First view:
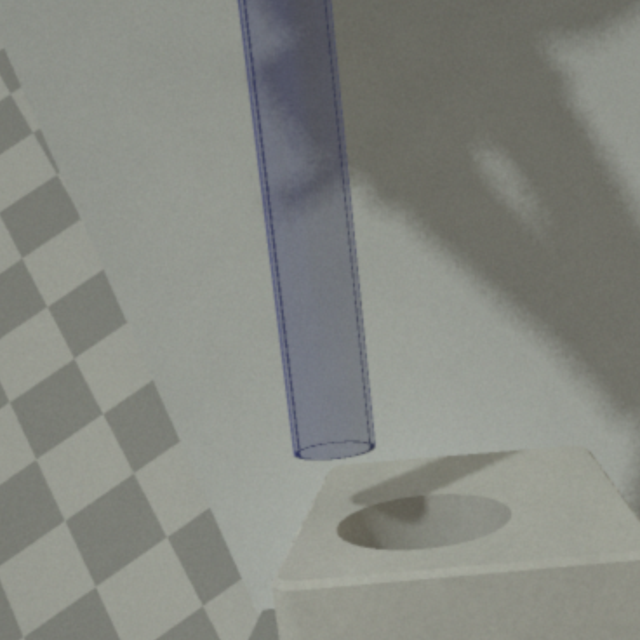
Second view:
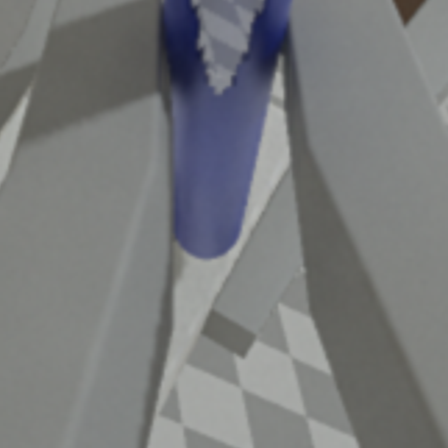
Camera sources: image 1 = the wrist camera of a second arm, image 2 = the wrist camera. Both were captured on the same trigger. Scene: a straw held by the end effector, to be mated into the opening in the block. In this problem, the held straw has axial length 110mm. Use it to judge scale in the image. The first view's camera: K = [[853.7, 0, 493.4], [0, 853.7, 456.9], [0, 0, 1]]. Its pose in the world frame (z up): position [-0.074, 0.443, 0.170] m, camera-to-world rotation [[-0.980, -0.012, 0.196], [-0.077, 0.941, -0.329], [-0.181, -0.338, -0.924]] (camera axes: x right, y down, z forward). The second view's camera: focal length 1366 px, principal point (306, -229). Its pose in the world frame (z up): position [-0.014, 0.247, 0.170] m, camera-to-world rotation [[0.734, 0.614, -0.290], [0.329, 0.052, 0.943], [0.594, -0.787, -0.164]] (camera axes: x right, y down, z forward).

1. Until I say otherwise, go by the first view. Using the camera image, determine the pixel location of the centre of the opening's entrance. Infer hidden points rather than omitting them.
(424, 519)

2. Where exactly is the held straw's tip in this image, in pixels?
(335, 450)

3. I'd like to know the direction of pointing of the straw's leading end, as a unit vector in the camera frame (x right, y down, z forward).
[0.06, 0.97, 0.24]

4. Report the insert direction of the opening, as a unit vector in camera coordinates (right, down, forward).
[0.07, 0.97, 0.24]

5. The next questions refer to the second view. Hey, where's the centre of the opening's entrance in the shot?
(163, 171)

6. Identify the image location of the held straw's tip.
(207, 223)

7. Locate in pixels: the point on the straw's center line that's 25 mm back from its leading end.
(211, 185)

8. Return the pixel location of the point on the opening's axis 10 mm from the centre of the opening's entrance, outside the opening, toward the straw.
(163, 155)

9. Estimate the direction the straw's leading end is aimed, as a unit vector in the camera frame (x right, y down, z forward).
[-0.08, 0.46, 0.88]

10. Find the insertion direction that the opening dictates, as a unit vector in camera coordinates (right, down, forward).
[-0.09, 0.46, 0.88]

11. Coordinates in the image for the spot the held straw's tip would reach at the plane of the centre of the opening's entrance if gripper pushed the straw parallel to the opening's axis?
(206, 233)

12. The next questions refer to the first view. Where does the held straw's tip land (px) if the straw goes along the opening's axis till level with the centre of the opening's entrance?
(342, 515)

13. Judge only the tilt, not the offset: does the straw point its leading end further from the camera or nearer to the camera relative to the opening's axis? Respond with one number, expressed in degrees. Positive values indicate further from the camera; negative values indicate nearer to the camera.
0

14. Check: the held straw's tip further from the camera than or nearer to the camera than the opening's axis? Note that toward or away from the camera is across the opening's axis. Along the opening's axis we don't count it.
further

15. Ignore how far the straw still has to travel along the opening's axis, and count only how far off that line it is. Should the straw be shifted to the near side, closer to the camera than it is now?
Yes

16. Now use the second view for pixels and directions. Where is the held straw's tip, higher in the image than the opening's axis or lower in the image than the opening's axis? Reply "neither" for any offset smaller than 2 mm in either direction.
lower
